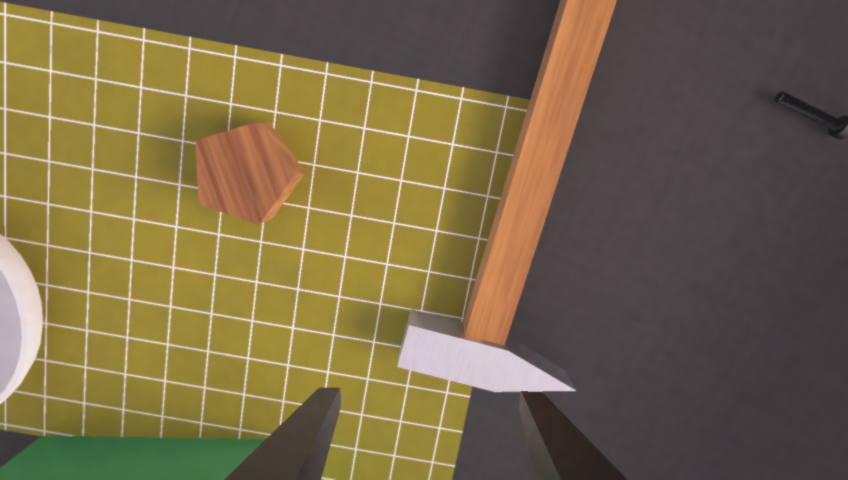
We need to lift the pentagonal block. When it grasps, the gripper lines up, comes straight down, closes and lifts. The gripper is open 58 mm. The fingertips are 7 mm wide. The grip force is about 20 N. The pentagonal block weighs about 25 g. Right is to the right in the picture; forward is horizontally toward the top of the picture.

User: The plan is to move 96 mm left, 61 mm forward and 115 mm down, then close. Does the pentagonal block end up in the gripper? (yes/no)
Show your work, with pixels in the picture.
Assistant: Open fingertips: (194, 175) and (304, 176)
Their height above the table: 15 mm
Way in: clear.
The fingers overlap it by 9 mm from their tips.
Width at the pads: 48 mm
Once gripped, the pads press on it head-on.
Weight: about 25 g
Center of mass: (248, 172), 3 mm horizontally from the middle of where it's gripped
The pads can hold that.
Answer: yes

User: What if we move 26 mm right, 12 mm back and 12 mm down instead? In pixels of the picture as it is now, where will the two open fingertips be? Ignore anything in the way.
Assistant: (421, 410) and (587, 413)

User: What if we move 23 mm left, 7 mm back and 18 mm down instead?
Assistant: (287, 387) and (447, 390)
